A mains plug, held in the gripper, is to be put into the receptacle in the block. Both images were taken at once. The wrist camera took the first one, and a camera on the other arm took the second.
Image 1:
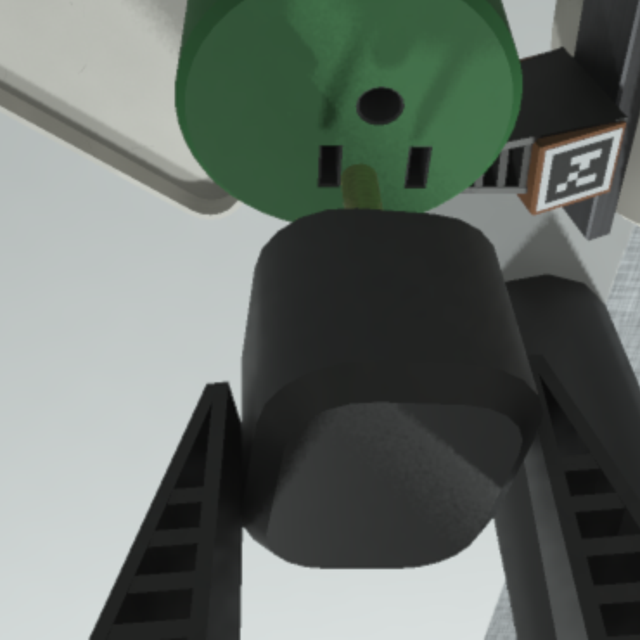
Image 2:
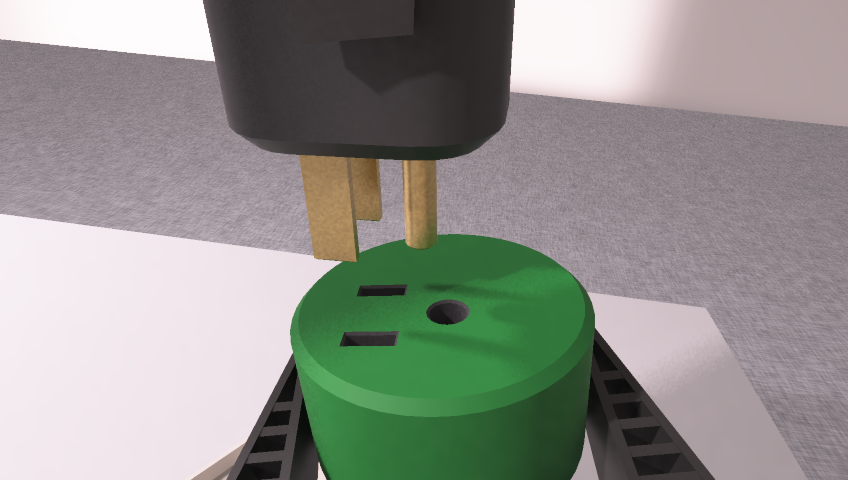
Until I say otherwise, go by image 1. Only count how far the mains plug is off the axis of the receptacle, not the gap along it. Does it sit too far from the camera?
Yes.
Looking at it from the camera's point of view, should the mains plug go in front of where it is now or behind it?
front
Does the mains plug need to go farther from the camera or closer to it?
Closer to the camera, by 2.9 mm.
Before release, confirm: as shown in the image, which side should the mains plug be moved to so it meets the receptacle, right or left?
Right
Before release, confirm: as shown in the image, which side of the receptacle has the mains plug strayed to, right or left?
Left
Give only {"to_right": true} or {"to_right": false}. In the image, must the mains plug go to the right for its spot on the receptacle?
{"to_right": true}
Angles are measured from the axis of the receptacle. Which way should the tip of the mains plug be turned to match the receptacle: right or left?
Right
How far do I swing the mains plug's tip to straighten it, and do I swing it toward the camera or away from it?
3°, toward the camera
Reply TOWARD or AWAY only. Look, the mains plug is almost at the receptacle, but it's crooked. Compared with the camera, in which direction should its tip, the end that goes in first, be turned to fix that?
TOWARD
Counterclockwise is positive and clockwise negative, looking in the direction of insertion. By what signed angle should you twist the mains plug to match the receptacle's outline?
+7°
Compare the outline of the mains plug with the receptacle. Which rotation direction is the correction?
Counterclockwise
